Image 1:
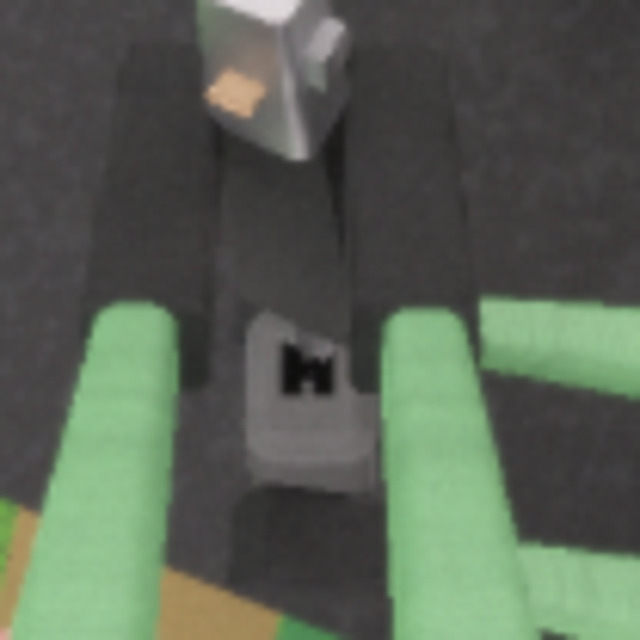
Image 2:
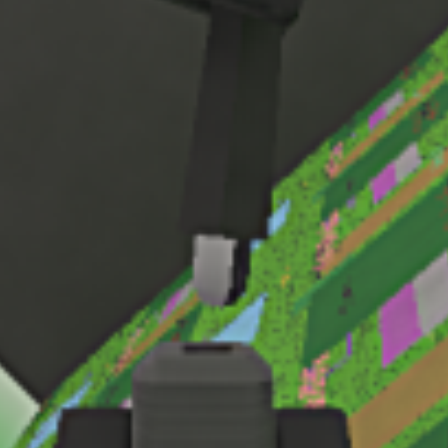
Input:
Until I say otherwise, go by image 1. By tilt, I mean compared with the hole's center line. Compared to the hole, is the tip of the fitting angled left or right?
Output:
Right.
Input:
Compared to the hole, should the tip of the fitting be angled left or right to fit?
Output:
Left.
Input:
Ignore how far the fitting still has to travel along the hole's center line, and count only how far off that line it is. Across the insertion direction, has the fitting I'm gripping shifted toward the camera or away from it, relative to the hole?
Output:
It has shifted away from the camera.
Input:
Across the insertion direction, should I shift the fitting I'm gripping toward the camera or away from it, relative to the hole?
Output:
I should shift it toward the camera.
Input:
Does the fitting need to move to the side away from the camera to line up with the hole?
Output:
No
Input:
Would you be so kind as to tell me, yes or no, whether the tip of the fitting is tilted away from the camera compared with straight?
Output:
No
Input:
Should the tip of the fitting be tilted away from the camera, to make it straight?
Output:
Yes
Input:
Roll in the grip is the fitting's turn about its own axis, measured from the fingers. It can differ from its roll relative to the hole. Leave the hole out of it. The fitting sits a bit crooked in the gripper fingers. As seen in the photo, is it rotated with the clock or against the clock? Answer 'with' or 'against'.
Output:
with
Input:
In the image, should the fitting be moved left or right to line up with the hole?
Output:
Left
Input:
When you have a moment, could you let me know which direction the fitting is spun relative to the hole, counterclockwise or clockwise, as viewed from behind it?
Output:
Clockwise
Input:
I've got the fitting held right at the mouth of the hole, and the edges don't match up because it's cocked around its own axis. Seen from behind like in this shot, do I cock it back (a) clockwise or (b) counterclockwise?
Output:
b
